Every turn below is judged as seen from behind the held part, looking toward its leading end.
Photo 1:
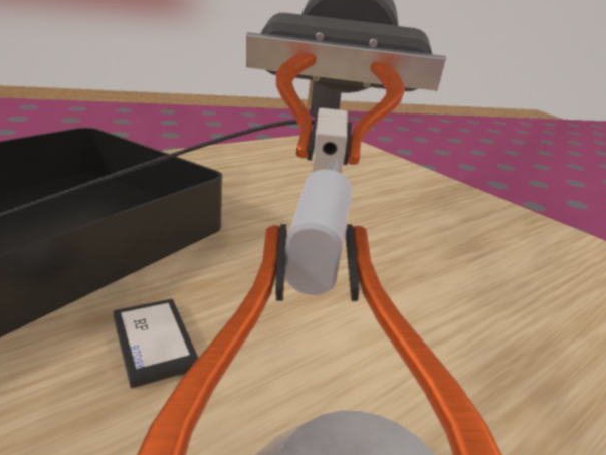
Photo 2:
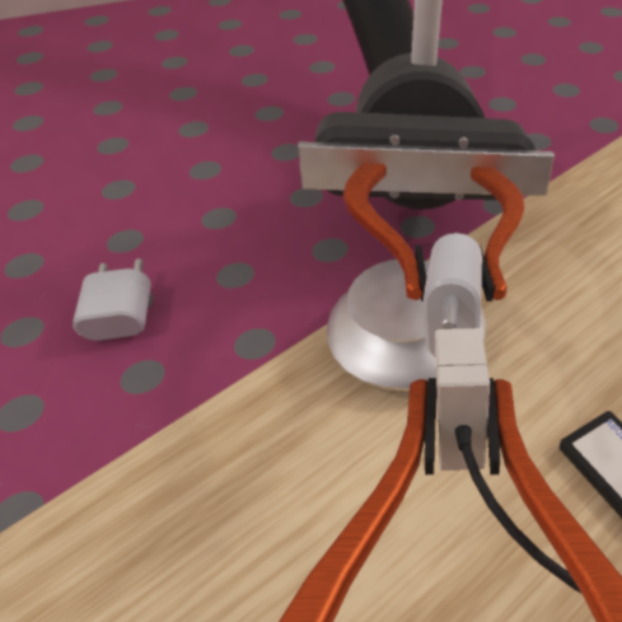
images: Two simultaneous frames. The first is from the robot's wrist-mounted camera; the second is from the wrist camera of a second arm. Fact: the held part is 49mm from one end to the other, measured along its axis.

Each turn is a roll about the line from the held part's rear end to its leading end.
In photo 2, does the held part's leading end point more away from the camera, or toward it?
toward

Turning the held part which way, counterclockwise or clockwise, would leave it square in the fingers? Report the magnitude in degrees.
counterclockwise, 5°

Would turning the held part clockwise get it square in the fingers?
no
